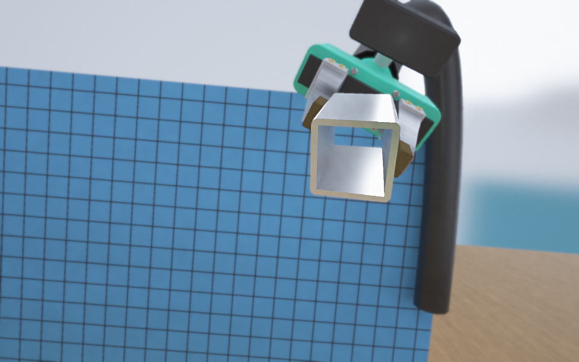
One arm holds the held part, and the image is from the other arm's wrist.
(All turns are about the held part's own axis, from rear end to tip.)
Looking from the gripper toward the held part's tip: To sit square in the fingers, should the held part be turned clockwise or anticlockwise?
Anticlockwise

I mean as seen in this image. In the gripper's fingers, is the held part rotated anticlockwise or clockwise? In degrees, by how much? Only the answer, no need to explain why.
26° anticlockwise

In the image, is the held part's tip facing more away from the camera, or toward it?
Toward

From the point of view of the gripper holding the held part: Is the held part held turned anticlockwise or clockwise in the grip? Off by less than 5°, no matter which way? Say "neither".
Clockwise
